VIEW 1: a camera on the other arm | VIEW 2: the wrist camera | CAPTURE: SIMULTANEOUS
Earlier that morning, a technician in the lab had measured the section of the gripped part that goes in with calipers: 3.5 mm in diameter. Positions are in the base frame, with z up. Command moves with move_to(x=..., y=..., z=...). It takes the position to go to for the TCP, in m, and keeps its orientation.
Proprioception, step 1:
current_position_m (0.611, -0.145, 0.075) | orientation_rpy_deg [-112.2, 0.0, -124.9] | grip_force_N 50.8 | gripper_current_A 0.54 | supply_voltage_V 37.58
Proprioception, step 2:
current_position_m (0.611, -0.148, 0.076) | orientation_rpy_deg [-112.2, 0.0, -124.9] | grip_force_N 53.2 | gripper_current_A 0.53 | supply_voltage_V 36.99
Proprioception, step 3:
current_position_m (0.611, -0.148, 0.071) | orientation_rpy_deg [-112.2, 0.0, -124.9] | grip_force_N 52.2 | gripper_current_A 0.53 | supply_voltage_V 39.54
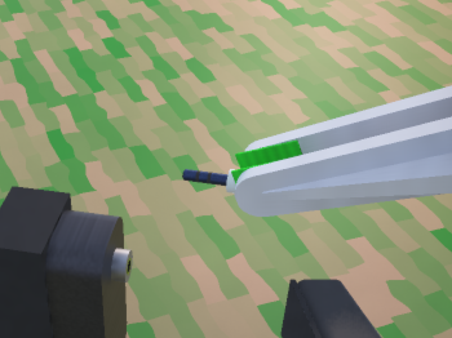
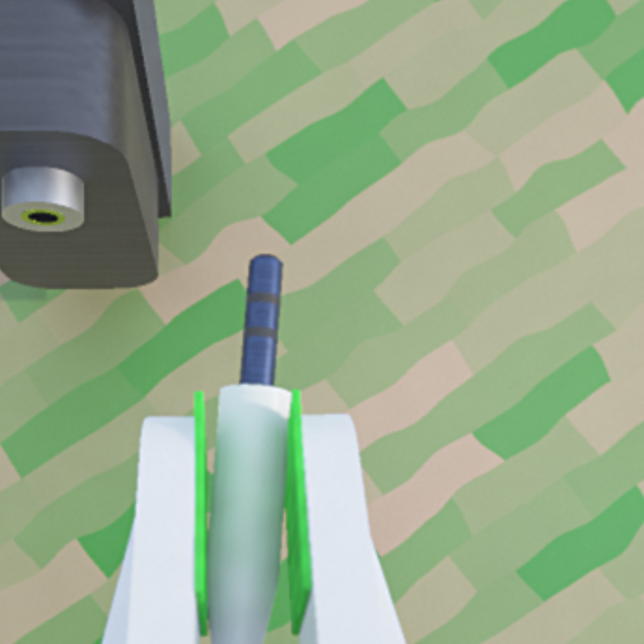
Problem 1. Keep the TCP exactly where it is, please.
move_to(x=0.611, y=-0.148, z=0.071)
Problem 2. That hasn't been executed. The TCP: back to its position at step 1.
move_to(x=0.611, y=-0.145, z=0.075)
